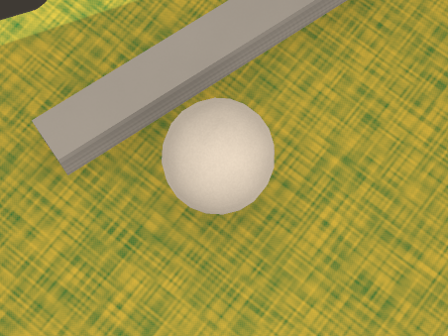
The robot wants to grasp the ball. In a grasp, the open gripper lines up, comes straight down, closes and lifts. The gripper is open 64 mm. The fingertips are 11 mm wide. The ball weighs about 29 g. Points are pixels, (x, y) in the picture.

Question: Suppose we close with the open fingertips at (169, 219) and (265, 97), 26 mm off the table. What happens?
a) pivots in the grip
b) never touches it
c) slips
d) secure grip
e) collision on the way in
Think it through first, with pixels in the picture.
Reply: Way in: clear.
The fingers overlap it by 19 mm from their tips.
Width at the pads: 43 mm
Once gripped, the pads press on it about 10° from head-on.
Weight: about 29 g
Center of mass: (217, 157), 1 mm horizontally from the middle of where it's gripped
The pads can hold that.
Answer: d
